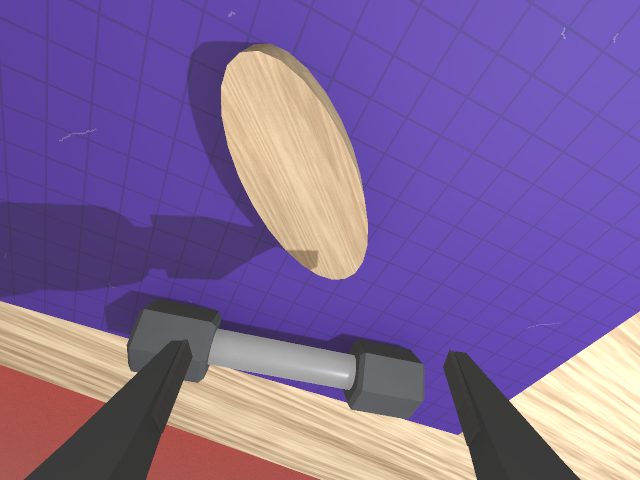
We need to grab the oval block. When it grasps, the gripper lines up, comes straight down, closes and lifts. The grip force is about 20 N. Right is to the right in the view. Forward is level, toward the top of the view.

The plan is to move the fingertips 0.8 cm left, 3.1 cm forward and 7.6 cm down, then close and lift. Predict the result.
It's held firmly, and lifts cleanly.

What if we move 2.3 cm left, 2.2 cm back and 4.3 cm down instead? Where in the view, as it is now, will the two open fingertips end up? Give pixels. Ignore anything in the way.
(184, 303) and (366, 310)

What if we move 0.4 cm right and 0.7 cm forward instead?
(198, 335) and (461, 346)
